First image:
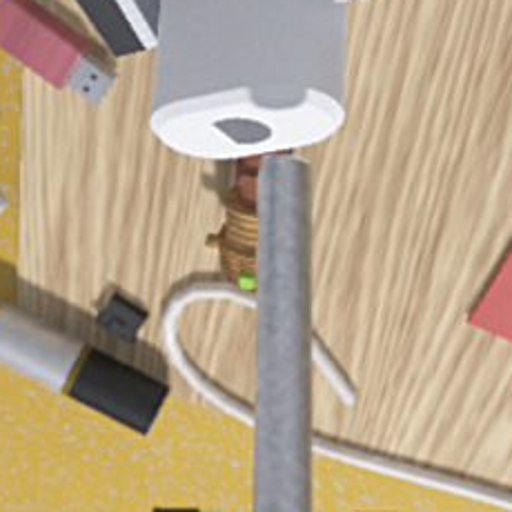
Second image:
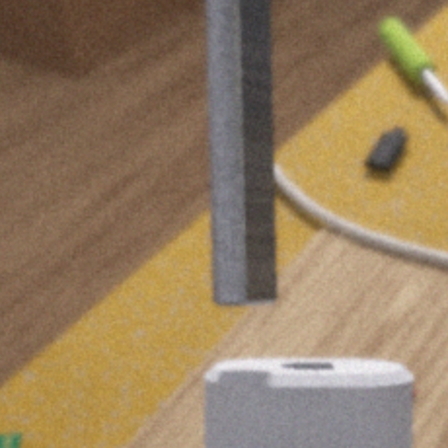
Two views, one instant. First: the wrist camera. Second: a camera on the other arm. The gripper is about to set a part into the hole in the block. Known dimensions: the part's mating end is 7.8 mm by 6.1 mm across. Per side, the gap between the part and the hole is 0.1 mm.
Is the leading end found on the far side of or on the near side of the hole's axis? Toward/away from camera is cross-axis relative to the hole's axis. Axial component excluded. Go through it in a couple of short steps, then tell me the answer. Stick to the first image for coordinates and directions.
The first image: leading end at (278, 165), hole at (240, 131)
The second image: leading end at (246, 305), hole at (314, 366)
Let g be the gap along the axis, d the offset away from the first image's camera, and s the offset to the right in the first image
s ≈ 4.8 mm
In the first image it looks 3.6 mm out along the axis: 0.91 g + 0.42 d - 0.01 s = 3.6
In the second image it looks -7.7 mm across the axis (right is positive): 0.46 d - 0.89 s = -7.7
Solving: g = 7.4 mm, d = -7.5 mm
Answer: near side
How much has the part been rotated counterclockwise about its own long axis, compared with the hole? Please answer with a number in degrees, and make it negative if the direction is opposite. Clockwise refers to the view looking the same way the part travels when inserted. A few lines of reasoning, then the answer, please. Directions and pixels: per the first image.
Across its leading end, its midline runs from (256, 165) to (301, 166)
Matched to the hole, that would run from (259, 169) to (298, 161)
So it's rolled about 32° clockwise
Answer: -32
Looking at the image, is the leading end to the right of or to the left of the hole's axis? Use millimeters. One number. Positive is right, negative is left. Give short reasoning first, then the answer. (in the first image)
Leading end at (278, 165), hole at (240, 131)
Gap along the axis ≈ 7.5 mm
Pushed straight in, it lands at (281, 105)
Its miss has a component of 39.9 px right
Scale that way ≈ 8.4 px/mm
Offset = 39.9 / 8.4 = 4.8 mm
Answer: +4.8
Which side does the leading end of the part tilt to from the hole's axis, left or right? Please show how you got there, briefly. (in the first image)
Leading end at (278, 165)
30 mm back along its center line: (276, 428)
If it were straight, that would be at (265, 427)
The difference has a component of 11.1 px right
At about 9.43 px/mm, that's 11.1 / 9.43 = 1.2 mm
Its tail end leans asin(1.2 / 30) = 2° that way, so its leading end points left
Answer: left
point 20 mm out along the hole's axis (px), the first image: (230, 287)
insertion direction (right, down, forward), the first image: [0.06, -0.96, 0.28]
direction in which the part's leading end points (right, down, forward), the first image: [0.02, -0.96, 0.27]
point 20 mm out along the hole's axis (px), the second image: (314, 197)
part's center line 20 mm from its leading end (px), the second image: (242, 129)
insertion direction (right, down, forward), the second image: [0.00, 1.00, 0.03]
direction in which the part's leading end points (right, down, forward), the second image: [0.02, 1.00, 0.00]
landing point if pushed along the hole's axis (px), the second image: (246, 370)
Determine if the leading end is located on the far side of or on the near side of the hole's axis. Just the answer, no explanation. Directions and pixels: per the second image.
near side
